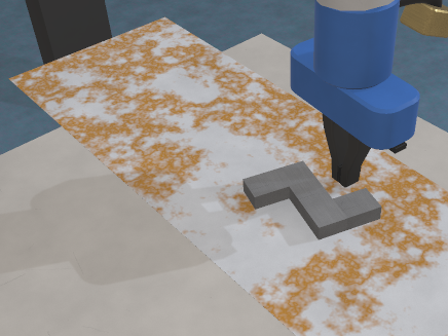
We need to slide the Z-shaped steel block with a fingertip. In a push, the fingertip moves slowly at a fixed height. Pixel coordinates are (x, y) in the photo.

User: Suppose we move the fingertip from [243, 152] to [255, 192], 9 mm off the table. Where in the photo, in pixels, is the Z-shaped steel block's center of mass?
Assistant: [310, 198]

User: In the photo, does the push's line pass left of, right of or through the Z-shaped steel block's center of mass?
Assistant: Left of it

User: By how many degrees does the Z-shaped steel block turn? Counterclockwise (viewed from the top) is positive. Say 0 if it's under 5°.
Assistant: 18
